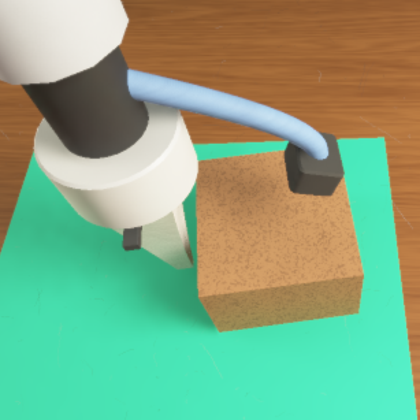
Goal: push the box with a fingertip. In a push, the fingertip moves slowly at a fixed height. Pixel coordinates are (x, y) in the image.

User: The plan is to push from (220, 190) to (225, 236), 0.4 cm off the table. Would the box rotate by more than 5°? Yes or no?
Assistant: Yes

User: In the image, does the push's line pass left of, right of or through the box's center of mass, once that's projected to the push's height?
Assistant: Left of it

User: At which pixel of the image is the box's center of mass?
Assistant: (278, 238)
